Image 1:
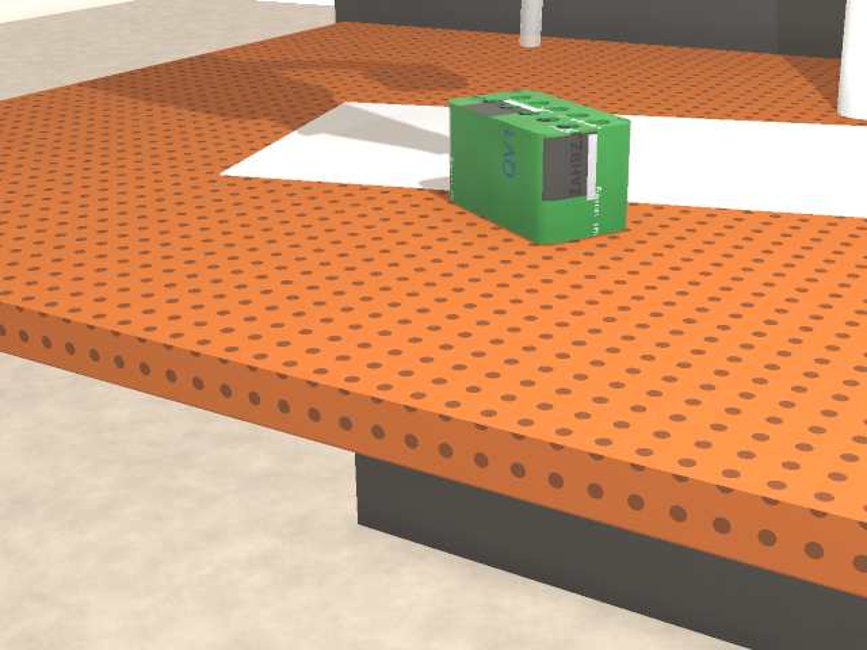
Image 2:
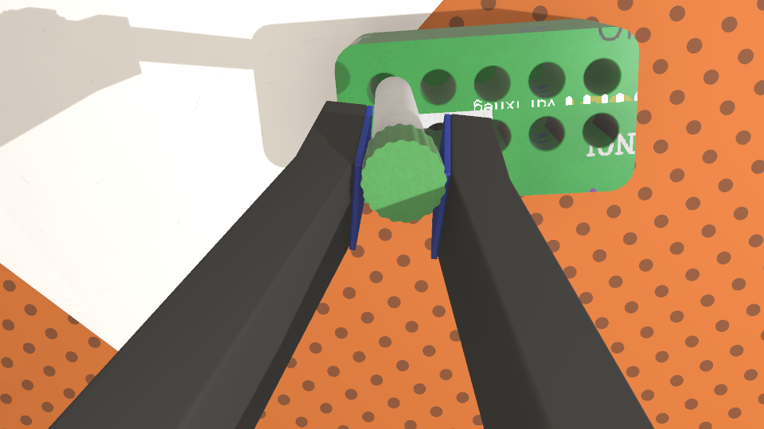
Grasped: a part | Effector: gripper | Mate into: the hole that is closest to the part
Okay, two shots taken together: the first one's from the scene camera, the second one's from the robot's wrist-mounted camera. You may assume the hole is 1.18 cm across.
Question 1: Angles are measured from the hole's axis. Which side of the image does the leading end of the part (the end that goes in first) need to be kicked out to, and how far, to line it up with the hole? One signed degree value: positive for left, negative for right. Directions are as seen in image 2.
-3.1°
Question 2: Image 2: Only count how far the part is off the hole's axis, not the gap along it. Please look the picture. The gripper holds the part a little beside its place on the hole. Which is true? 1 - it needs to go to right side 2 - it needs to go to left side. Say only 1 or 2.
2
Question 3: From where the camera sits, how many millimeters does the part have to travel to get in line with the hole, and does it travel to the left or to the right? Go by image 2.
4.3 mm, to the left
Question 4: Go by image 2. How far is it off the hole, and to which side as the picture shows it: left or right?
4.3 mm to the right
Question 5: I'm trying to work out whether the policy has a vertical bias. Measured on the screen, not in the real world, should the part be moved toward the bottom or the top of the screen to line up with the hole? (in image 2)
Bottom
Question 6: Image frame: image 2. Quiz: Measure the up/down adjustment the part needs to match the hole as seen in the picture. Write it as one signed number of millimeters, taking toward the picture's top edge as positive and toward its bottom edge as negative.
-3.0 mm
